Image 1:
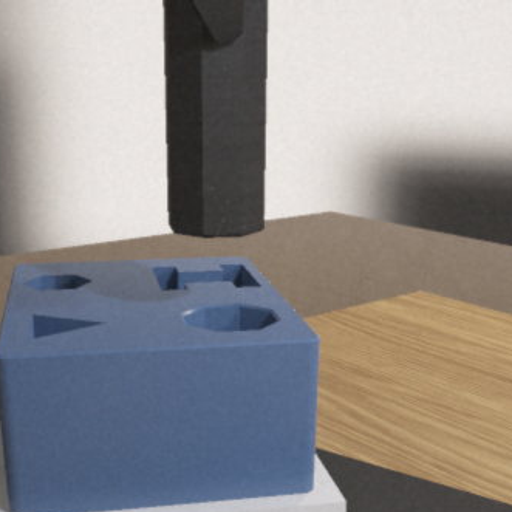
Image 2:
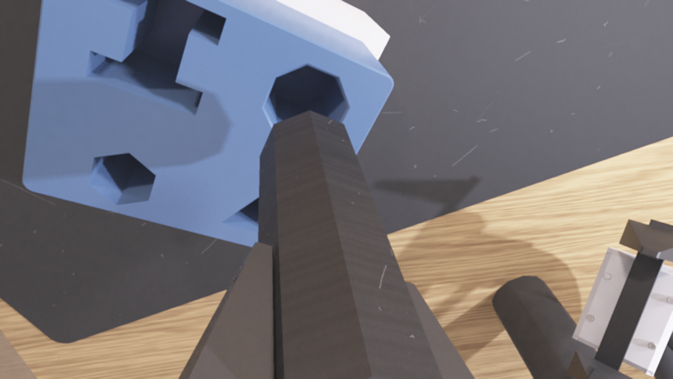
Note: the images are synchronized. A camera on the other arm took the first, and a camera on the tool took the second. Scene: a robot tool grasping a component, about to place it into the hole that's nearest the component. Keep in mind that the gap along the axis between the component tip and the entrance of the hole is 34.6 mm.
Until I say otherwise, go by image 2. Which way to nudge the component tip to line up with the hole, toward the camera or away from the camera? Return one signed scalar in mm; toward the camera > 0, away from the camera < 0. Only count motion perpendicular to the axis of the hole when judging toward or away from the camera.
4.7
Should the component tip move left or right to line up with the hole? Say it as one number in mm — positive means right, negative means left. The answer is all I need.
3.2
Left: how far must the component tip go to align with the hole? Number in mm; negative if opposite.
-3.2
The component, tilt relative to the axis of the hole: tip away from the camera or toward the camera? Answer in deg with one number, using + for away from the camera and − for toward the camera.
0
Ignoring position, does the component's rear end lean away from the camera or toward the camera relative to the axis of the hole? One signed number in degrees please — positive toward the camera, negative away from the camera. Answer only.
0
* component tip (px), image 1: (215, 229)
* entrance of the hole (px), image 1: (230, 316)
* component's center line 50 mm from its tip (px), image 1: (215, 89)
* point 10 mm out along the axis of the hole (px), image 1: (230, 292)
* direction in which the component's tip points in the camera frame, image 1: [-0.01, 0.94, 0.35]
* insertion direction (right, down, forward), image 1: [-0.01, 0.94, 0.35]
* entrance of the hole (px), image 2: (306, 107)
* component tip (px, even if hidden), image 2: (308, 153)
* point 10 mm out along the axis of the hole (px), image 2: (308, 116)
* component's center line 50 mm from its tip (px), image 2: (322, 235)
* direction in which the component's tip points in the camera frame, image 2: [-0.14, -0.55, 0.83]
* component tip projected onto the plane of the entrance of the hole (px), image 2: (301, 118)
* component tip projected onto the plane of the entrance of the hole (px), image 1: (215, 317)
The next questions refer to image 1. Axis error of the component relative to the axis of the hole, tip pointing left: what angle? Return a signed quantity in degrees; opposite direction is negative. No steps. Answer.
0
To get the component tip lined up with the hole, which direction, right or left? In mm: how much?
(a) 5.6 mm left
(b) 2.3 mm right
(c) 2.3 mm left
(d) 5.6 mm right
d
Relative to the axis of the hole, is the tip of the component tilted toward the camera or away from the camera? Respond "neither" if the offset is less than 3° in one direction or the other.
neither
